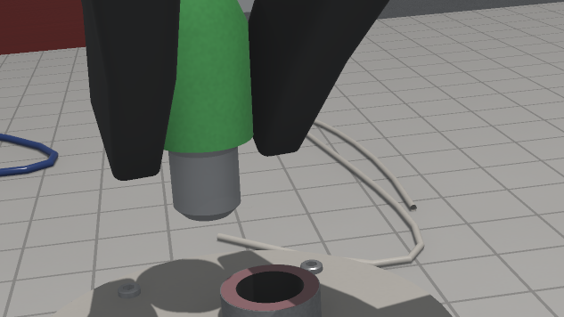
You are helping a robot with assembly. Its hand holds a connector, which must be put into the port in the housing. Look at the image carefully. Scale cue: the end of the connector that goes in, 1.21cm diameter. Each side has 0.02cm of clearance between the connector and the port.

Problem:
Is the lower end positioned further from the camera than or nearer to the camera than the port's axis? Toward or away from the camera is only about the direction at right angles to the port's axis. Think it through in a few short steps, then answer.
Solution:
Lower end at [207, 212], port at [269, 286]
Gap along the axis ≈ 14.1 mm
Pushed straight in, it lands at [215, 281]
Its miss has a component of 9.7 px further from the camera
Scale that way ≈ 2.49 px/mm
Offset = 9.7 / 2.49 = 3.9 mm
Answer: further
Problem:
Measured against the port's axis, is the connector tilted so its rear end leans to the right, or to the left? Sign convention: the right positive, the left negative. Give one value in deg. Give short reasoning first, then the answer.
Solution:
Lower end at [207, 212]
30 mm back along its center line: [195, 42]
If it were straight, that would be at [190, 43]
The difference has a component of 5.0 px to the right
At about 6.11 px/mm, that's 5.0 / 6.11 = 0.8 mm
Its rear end leans asin(0.8 / 30) = 2° that way, so its lower end points to the left
Answer: 2
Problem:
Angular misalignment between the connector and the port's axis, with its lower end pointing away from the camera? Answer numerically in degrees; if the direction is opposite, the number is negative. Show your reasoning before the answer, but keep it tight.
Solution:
If it were straight, the connector would be seen about 68° from end-on
It's seen about 68° from end-on
Its rear end leans 68 - 68 = 0°
Answer: 0
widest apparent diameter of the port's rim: 68 px
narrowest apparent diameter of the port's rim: 32 px
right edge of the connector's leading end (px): [231, 210]
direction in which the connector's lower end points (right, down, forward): [0.04, 0.91, 0.42]
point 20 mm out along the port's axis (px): [262, 184]
